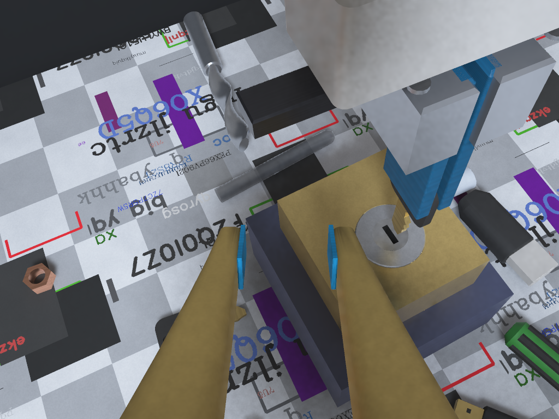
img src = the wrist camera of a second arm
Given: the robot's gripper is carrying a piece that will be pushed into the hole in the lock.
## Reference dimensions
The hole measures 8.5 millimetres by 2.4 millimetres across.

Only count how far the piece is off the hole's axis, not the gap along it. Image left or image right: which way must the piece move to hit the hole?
Image left
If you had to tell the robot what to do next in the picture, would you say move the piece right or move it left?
I'd say move it left.
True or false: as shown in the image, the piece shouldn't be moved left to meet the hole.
False
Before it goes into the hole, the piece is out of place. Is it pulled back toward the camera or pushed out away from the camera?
Pulled back
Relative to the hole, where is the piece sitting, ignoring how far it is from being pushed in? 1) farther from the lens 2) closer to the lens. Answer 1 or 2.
2
